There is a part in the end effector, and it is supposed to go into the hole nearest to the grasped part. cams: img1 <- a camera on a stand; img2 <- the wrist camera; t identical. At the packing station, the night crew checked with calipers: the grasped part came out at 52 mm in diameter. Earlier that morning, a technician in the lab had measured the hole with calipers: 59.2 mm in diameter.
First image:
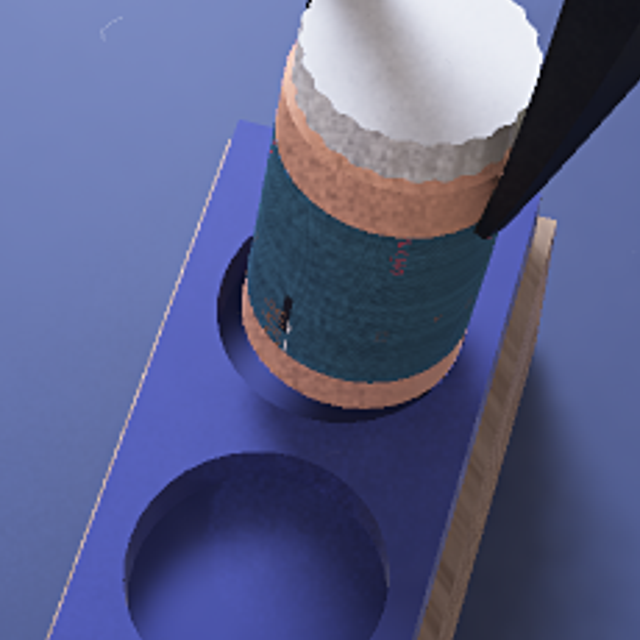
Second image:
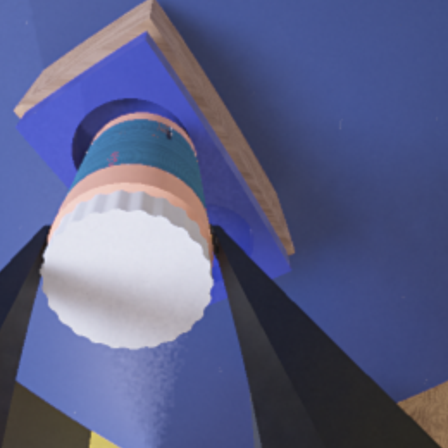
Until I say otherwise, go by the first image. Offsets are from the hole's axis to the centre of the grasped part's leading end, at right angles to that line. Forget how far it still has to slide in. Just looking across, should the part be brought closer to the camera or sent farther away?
farther away
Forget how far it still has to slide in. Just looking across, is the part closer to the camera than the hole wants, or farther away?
closer
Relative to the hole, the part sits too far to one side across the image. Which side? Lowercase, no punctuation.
right
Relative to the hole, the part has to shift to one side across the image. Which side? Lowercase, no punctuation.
left
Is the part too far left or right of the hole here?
right
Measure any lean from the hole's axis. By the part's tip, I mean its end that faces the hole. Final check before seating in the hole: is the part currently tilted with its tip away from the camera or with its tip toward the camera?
It is tilted with its tip 6° toward the camera.
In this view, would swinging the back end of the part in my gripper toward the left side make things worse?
No
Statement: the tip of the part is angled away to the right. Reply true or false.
false
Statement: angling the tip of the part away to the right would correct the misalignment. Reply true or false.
true
